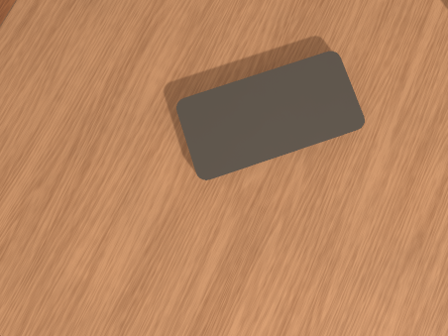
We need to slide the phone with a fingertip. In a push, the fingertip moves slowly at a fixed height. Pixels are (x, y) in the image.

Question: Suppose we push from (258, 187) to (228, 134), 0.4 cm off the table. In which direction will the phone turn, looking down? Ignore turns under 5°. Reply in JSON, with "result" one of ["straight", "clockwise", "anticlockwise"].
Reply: {"result": "clockwise"}

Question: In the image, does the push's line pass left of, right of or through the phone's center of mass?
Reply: Left of it

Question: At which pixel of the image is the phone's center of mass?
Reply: (269, 114)

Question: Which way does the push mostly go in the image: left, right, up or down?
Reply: up
